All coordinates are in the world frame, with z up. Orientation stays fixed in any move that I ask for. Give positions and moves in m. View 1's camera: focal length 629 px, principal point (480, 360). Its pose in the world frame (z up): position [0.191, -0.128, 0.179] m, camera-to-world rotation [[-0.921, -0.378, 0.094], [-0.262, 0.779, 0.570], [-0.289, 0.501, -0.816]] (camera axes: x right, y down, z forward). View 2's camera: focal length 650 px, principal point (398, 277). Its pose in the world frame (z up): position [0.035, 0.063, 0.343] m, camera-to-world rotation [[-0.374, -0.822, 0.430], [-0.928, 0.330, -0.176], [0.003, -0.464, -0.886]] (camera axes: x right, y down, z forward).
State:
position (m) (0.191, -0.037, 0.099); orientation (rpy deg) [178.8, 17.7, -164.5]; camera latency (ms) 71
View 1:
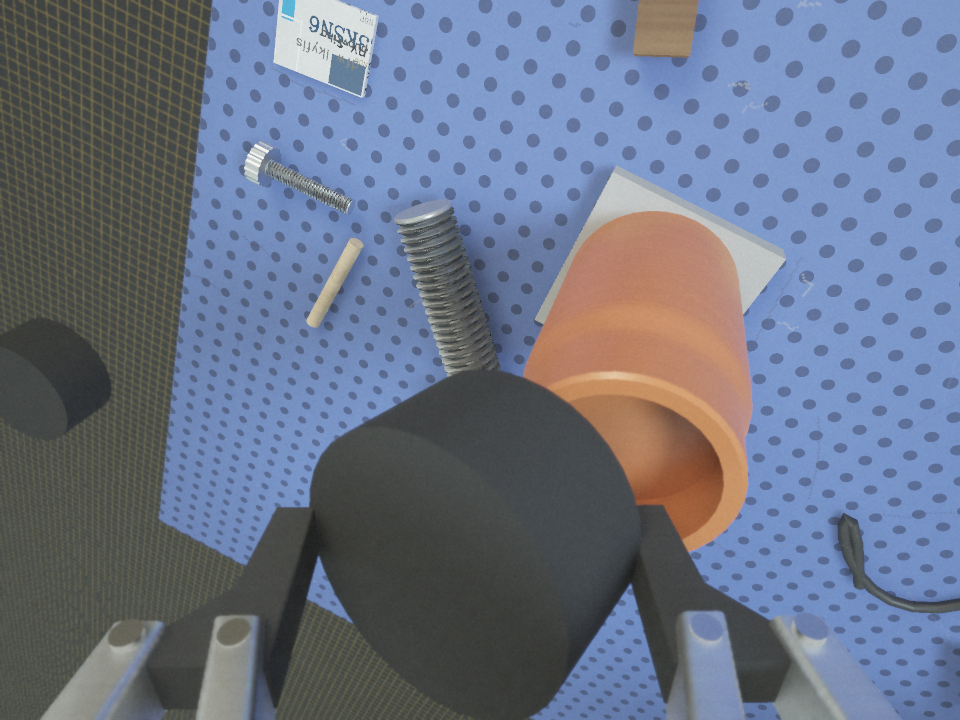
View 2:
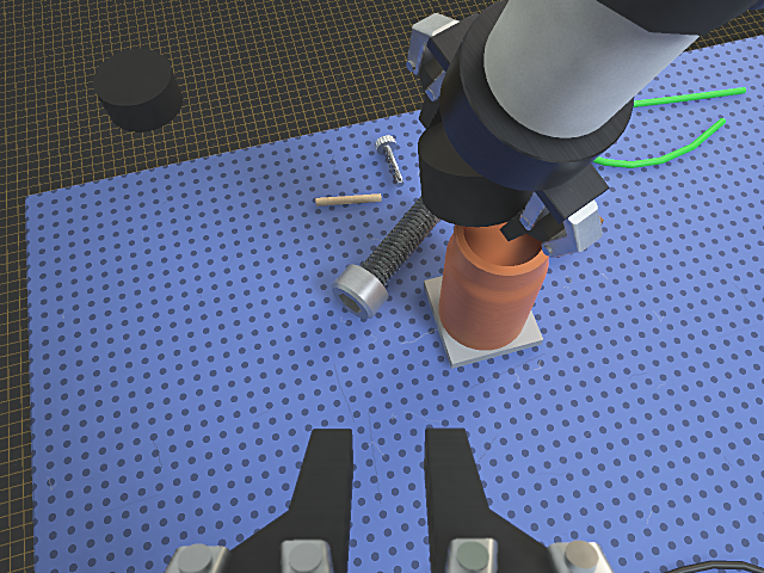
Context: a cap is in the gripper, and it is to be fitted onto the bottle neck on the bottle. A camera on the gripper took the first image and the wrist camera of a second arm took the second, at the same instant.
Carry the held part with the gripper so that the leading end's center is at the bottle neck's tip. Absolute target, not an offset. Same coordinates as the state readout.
(0.173, -0.044, 0.088)

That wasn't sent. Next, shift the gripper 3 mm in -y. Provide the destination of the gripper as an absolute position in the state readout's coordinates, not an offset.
(0.191, -0.040, 0.099)
